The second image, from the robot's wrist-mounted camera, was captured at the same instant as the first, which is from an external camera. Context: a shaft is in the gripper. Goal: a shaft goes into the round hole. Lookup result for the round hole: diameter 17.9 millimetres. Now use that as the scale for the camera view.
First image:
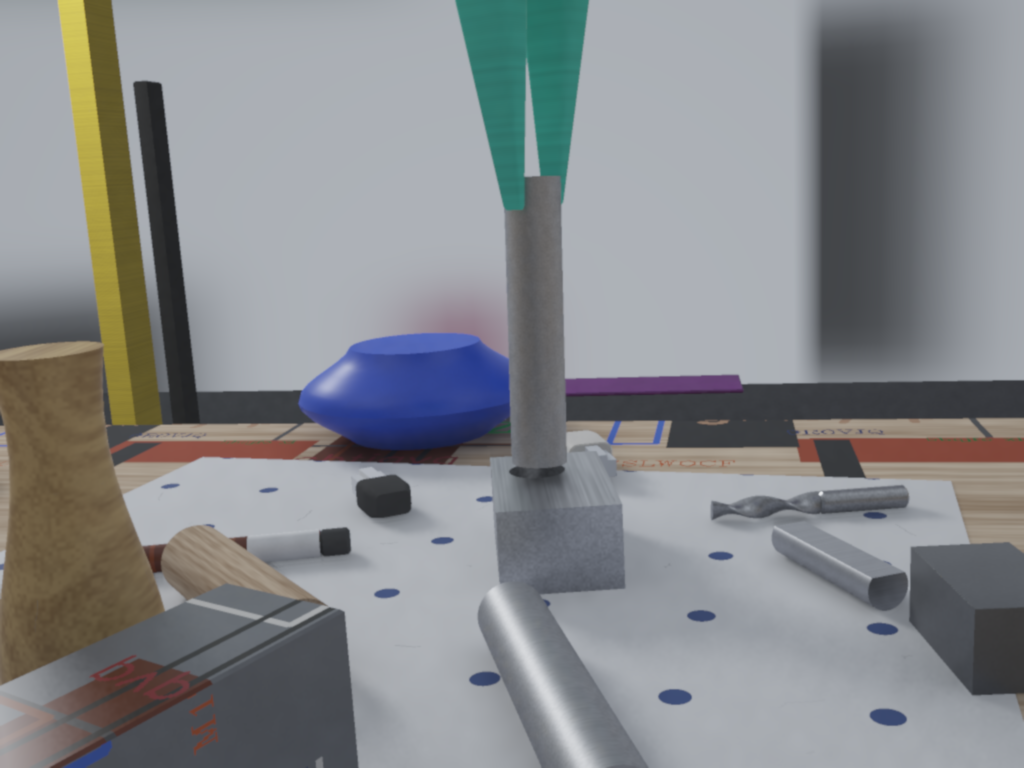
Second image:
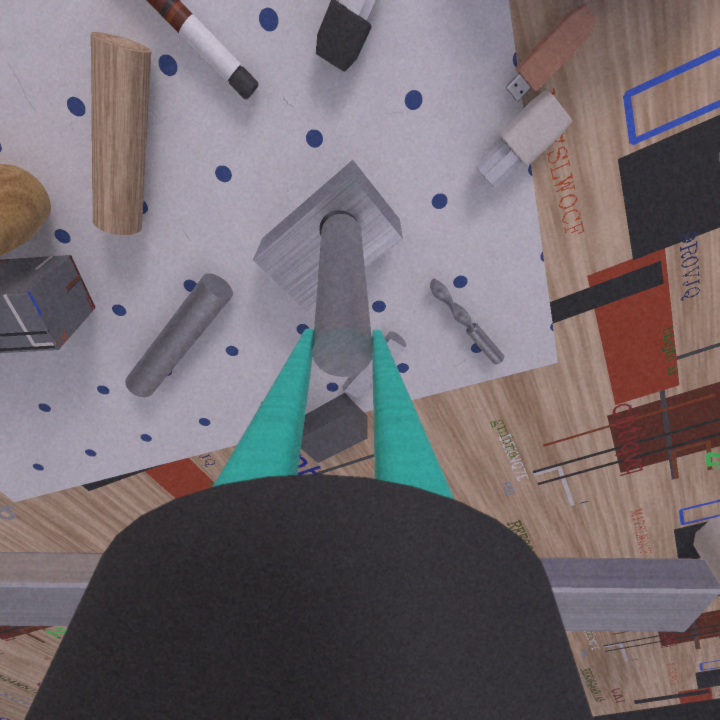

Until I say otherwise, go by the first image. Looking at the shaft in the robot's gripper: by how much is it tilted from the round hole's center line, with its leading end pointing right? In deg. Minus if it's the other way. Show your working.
Leading end at (539, 461)
50 mm back along its center line: (535, 304)
If it were straight, that would be at (531, 305)
The difference has a component of 3.8 px right
At about 3.24 px/mm, that's 3.8 / 3.24 = 1.2 mm
Its tail end leans asin(1.2 / 50) = 1° that way, so its leading end points left
Answer: -1

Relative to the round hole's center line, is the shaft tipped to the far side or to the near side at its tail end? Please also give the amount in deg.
far side, 2 deg

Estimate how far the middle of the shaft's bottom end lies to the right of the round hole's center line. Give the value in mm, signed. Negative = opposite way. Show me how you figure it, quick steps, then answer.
Leading end at (539, 461), round hole at (537, 470)
Gap along the axis ≈ 2.7 mm
Pushed straight in, it lands at (539, 469)
Its miss has a component of 2.9 px right
Scale that way ≈ 3.15 px/mm
Offset = 2.9 / 3.15 = 0.9 mm
Answer: +0.9

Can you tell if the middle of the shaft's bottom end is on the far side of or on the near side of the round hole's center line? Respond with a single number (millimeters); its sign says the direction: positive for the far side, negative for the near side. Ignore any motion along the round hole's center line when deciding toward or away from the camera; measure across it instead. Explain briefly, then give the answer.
The first image: leading end at (539, 461), round hole at (537, 470)
The second image: leading end at (341, 233), round hole at (339, 230)
Let g be the gap along the axis, d the offset away from the first image's camera, and s the offset to the right in the first image
s ≈ 0.9 mm
In the first image it looks 2.7 mm out along the axis: 0.96 g + 0.27 d = 2.7
In the second image it looks 1.3 mm out along the axis: 0.37 g - 0.64 d + 0.67 s = 1.3
Solving: g = 2.7 mm, d = 0.5 mm
Answer: +0.5

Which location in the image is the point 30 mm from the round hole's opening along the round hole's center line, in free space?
(532, 377)

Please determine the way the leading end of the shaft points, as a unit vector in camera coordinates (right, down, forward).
[0.03, 0.99, 0.16]

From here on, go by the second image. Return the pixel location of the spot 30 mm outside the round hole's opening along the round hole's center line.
(336, 259)

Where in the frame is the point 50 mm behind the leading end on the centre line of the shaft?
(342, 288)

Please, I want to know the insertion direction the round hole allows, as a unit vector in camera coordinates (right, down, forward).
[0.00, -0.60, 0.80]

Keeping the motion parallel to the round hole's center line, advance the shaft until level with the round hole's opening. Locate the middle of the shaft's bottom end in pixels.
(341, 231)

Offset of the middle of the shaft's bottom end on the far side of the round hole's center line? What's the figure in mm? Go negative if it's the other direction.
+0.3

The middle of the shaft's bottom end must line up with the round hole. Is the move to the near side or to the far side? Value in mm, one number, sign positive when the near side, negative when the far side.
+0.3
